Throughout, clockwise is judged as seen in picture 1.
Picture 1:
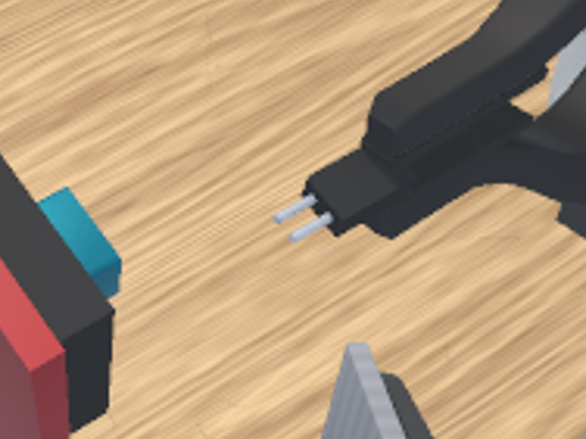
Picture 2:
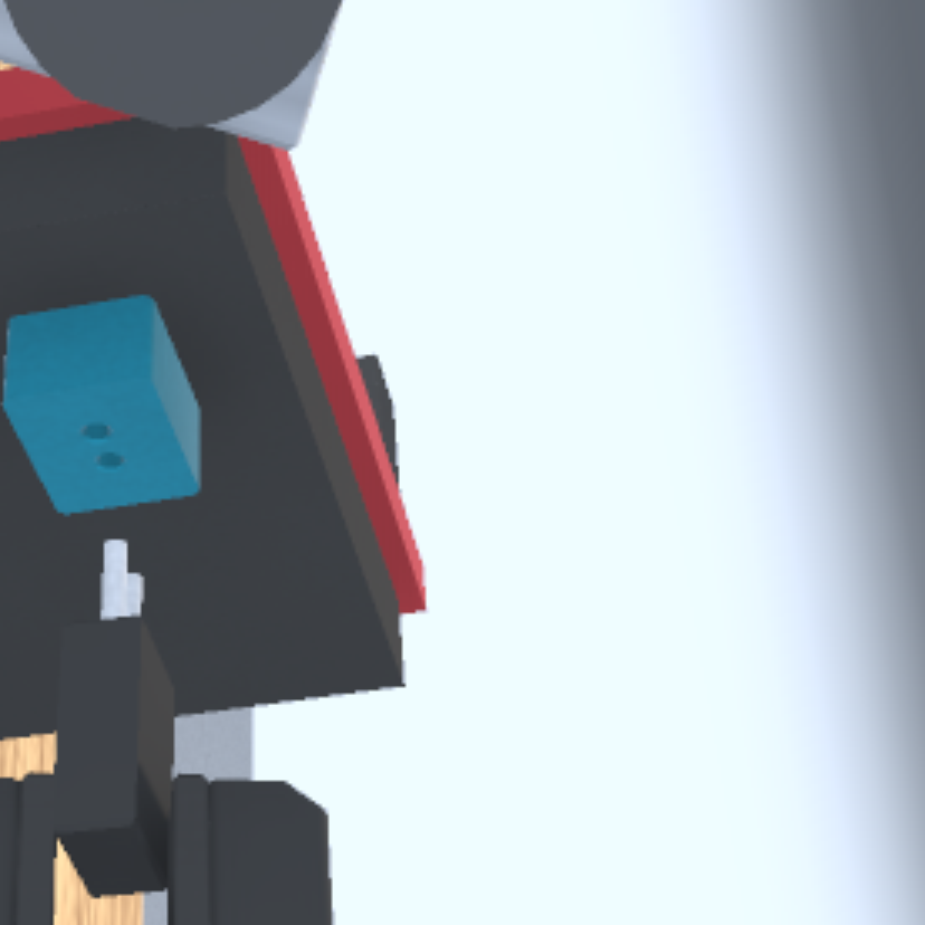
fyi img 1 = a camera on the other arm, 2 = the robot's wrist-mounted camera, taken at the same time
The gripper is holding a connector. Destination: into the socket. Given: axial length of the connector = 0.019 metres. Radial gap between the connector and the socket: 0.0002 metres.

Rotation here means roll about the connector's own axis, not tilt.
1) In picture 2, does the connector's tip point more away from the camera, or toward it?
Away

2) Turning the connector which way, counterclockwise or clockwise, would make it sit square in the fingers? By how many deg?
Counterclockwise, 15 deg
